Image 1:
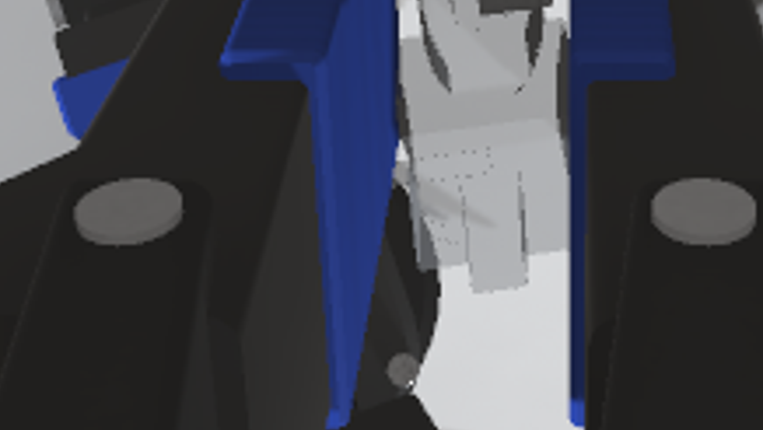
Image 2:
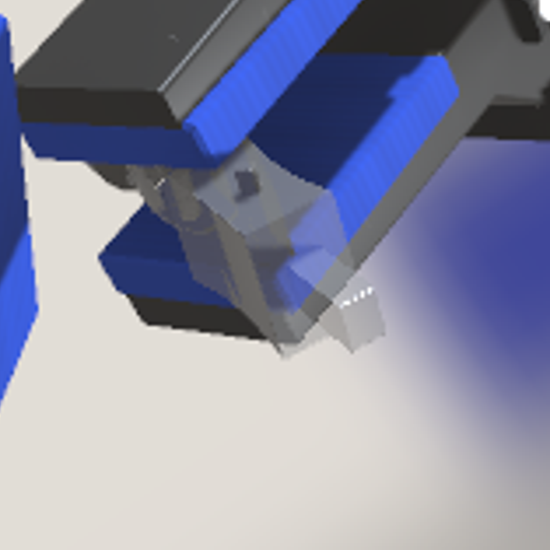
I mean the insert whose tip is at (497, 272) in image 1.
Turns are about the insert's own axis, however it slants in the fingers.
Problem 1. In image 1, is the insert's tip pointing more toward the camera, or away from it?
Away

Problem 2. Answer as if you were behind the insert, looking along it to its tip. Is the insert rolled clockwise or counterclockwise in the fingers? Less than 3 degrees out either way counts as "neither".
Counterclockwise

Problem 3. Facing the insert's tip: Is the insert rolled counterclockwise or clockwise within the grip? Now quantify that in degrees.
Clockwise, 9.4 degrees
